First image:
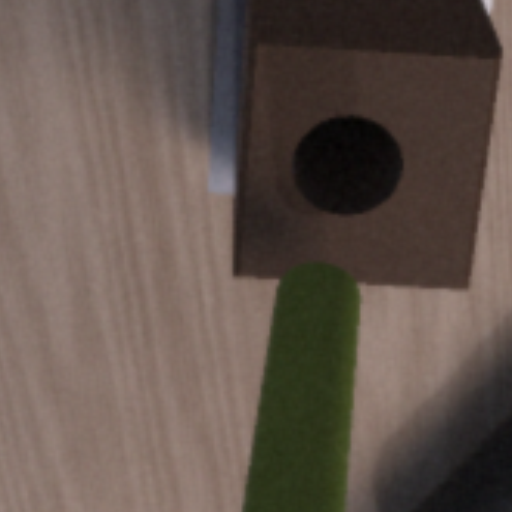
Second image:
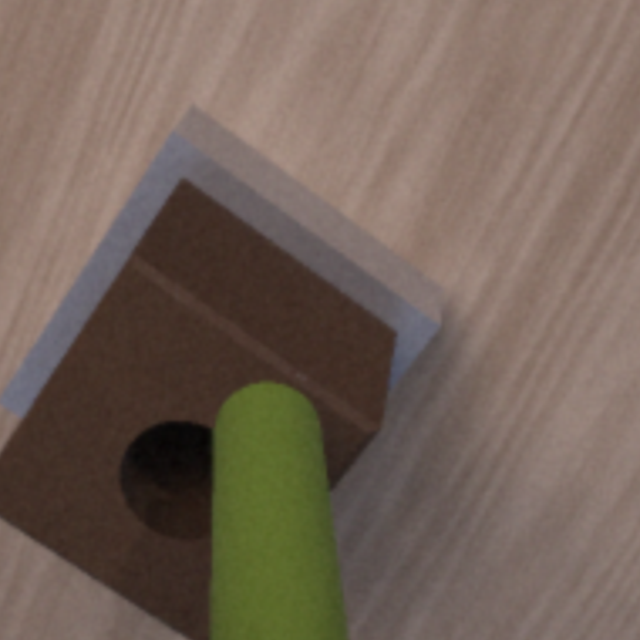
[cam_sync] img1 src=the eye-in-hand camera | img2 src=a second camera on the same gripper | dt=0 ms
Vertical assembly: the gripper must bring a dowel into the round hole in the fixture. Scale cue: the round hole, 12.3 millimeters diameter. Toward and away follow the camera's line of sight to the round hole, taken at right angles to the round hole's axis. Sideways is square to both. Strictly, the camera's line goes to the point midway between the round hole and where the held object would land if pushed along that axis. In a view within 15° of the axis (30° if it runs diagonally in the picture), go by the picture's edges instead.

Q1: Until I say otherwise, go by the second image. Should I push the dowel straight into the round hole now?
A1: Not yet. Swing the dowel's tail end 7 degrees to the left and 4 degrees away from the viewer, pivoting on its tip. Shift the dowel 0.006 m to the left and 0.011 m away from the viewer. Then push it straight in.
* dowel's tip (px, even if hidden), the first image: [318, 294]
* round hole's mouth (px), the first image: [347, 166]
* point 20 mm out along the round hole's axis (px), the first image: [359, 255]
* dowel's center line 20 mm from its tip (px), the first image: [304, 416]
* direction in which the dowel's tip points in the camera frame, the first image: [0.09, -0.48, 0.88]
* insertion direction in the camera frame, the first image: [-0.02, -0.39, 0.92]
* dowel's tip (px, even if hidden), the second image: [267, 431]
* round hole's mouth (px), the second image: [184, 481]
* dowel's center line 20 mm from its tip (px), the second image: [272, 524]
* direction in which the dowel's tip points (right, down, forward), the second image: [-0.06, -0.48, 0.88]
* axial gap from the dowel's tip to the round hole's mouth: 0.007 m
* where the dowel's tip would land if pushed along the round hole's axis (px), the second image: [277, 400]
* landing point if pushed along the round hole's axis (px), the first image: [315, 260]
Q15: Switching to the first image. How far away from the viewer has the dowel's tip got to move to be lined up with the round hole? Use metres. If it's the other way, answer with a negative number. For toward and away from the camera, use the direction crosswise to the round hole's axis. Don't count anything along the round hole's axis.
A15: -0.011
